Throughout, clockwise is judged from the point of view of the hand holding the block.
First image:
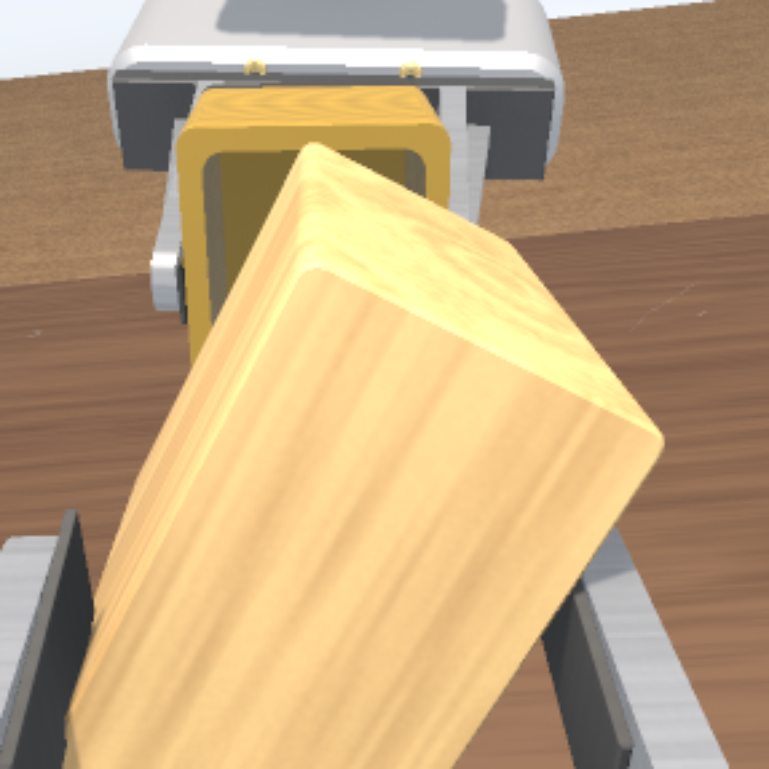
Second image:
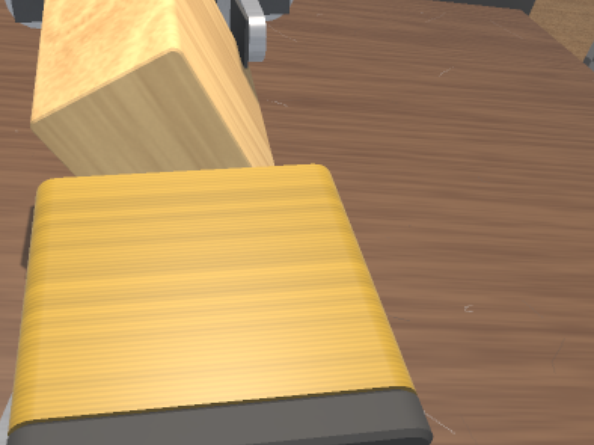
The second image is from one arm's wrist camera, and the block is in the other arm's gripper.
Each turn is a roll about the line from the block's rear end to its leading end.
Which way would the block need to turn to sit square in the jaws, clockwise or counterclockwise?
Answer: Counterclockwise
